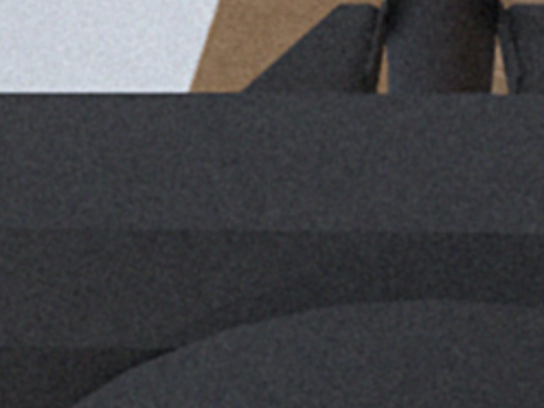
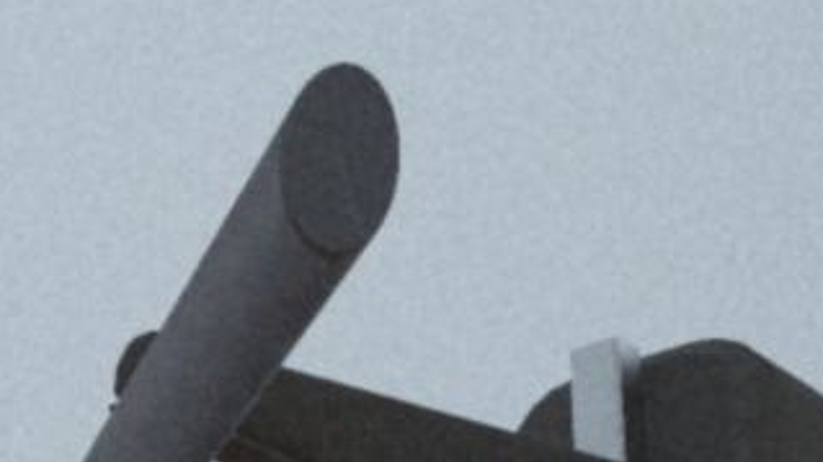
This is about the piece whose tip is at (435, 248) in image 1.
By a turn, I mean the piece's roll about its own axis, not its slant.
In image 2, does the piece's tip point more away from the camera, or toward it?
toward

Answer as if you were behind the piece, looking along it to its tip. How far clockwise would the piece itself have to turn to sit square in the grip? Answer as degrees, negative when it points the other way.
7
